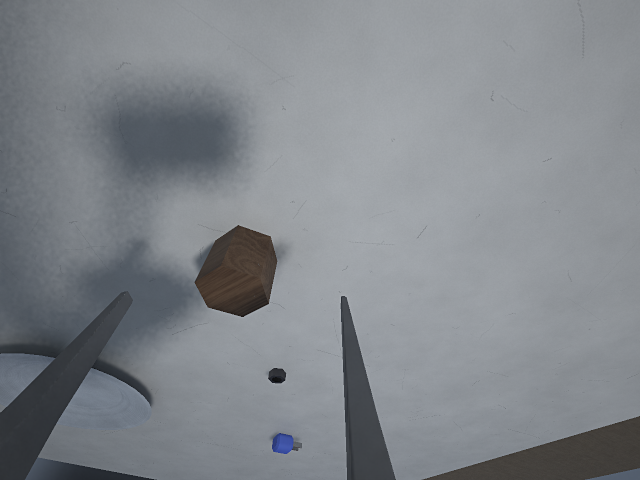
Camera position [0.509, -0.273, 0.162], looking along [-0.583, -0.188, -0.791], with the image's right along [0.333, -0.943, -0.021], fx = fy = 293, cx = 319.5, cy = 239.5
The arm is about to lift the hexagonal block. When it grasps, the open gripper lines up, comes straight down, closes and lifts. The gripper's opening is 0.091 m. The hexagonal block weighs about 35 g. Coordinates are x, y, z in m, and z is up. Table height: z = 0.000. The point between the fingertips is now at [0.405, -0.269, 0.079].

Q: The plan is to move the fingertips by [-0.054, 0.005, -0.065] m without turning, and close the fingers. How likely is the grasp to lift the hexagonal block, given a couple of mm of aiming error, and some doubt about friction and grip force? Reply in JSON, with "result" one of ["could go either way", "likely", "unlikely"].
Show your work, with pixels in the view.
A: Open fingertips: [175, 272] and [303, 275]
Their height above the table: 0.014 m
Way in: clear.
The fingers overlap it by 0.027 m from their tips.
Width at the pads: 0.040 m
Once gripped, the pads press on it head-on.
Weight: about 35 g
Center of mass: [240, 270], 0.010 m horizontally from the middle of where it's gripped
The pads can hold that.
Answer: {"result": "likely"}

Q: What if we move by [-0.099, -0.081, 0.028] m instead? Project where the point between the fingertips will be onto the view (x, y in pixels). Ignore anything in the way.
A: [330, 468]

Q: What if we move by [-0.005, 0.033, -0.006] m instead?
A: [162, 276]
